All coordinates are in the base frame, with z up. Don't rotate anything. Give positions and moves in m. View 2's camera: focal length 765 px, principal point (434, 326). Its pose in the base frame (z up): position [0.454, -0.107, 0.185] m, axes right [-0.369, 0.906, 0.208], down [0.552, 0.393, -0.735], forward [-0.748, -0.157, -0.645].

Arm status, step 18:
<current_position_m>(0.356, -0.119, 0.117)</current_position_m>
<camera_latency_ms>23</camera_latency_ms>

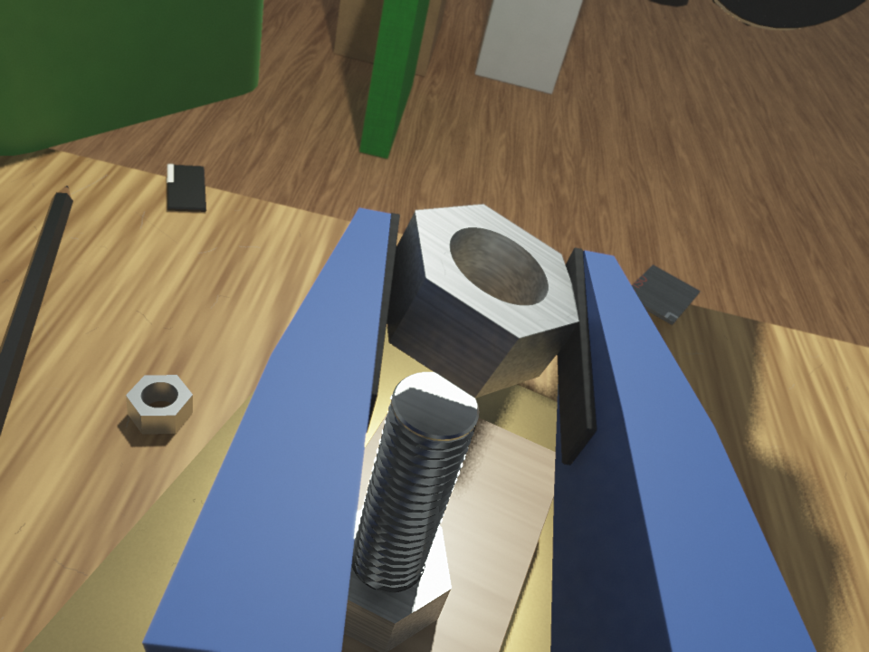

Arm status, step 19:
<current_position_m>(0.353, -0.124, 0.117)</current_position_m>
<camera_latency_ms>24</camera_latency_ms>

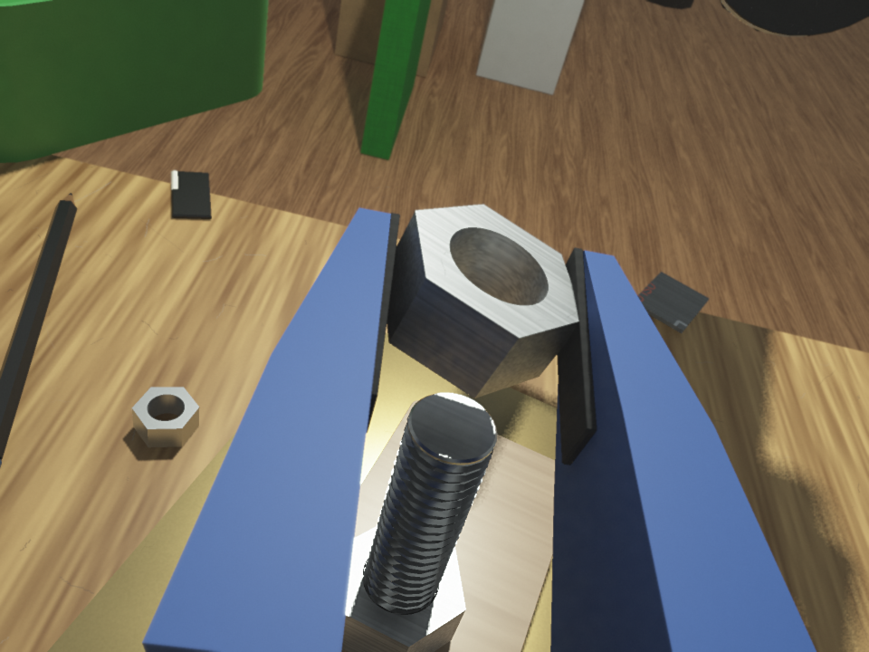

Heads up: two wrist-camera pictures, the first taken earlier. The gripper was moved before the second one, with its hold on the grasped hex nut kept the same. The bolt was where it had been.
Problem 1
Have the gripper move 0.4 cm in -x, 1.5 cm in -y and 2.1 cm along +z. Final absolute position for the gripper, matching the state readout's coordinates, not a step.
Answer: (0.349, -0.139, 0.138)
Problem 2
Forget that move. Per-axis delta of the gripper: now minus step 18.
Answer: (-0.003, -0.005, 0.000)
